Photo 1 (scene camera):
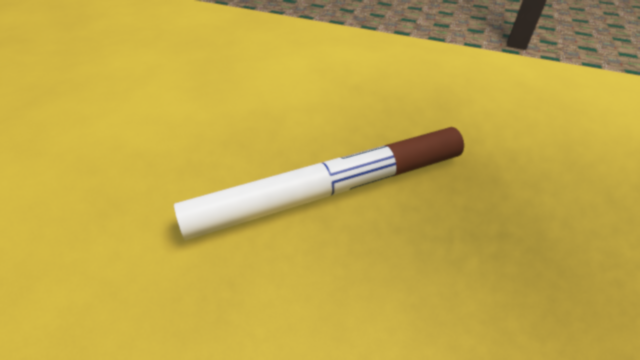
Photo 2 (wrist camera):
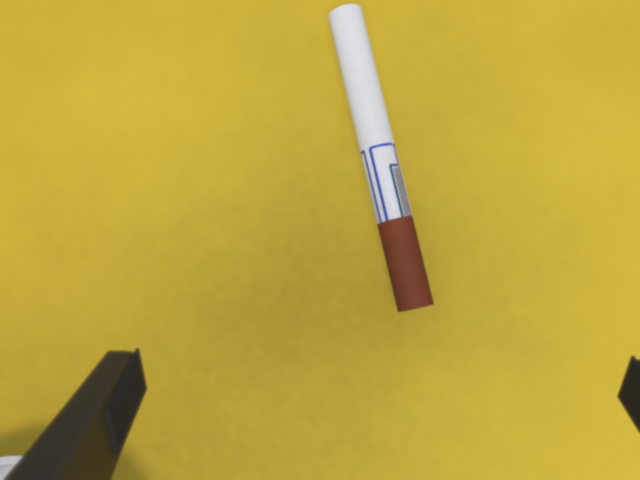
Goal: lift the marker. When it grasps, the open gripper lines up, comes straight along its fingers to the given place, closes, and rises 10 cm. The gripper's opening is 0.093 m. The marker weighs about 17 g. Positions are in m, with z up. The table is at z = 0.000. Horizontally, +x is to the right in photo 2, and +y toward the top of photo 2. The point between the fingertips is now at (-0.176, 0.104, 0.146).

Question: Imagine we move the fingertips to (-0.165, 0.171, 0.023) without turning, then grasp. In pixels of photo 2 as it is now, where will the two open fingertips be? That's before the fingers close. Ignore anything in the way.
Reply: (271, 175) and (490, 177)

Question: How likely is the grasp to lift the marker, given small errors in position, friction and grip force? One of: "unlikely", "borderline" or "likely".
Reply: unlikely
